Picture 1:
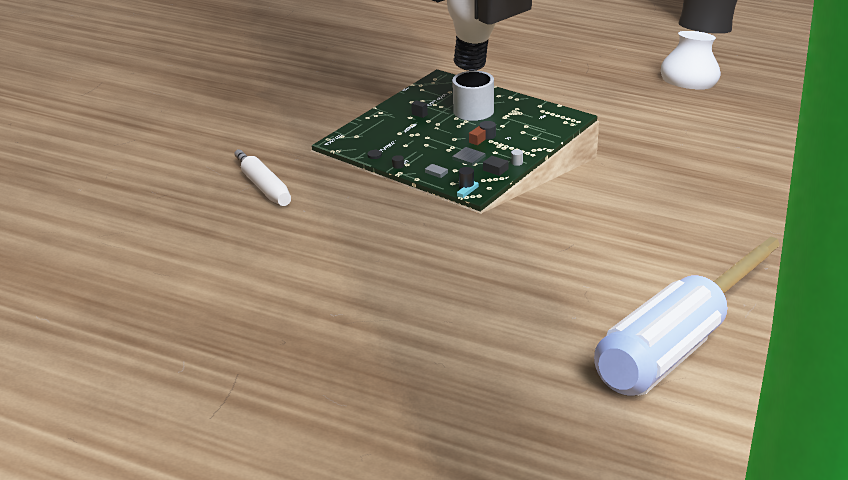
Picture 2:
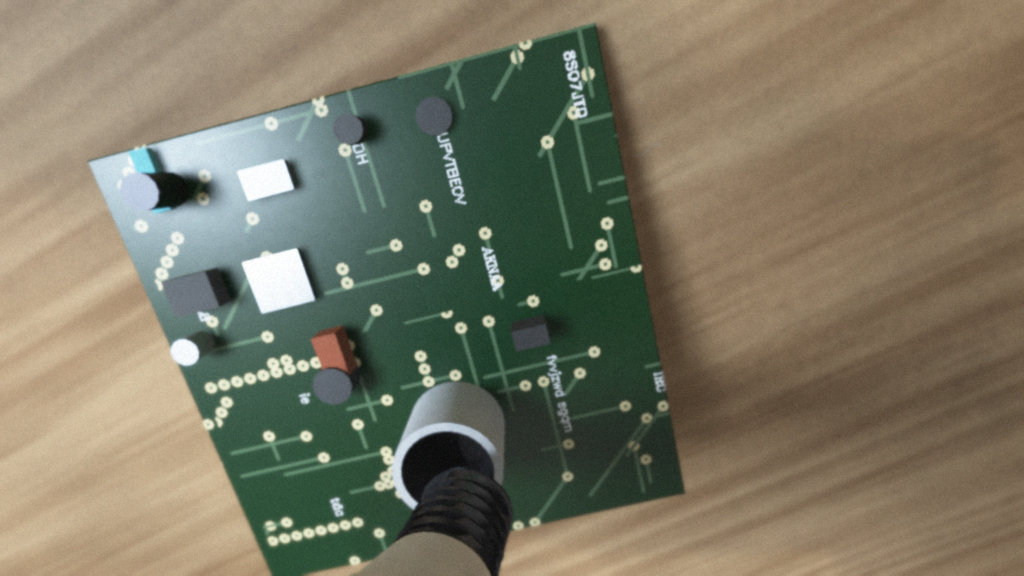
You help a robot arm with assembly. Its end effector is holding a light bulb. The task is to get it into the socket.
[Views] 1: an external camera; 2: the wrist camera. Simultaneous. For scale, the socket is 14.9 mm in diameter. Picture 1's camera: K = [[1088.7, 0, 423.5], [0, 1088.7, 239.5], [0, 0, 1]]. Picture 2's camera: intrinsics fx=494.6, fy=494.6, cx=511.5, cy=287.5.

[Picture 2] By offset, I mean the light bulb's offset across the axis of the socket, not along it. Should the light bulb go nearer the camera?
Yes
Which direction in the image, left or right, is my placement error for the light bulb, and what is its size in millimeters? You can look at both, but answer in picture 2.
Right, 4.0 mm
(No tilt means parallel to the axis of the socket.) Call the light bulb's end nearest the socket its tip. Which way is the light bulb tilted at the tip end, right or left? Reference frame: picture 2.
Right
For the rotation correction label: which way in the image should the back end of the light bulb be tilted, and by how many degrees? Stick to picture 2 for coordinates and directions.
Right, 11°
